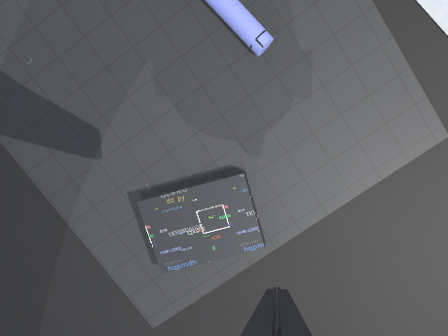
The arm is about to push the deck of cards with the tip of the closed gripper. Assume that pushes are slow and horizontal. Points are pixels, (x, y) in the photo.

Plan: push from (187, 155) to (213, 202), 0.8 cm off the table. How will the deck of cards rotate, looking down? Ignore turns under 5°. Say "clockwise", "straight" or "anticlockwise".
clockwise
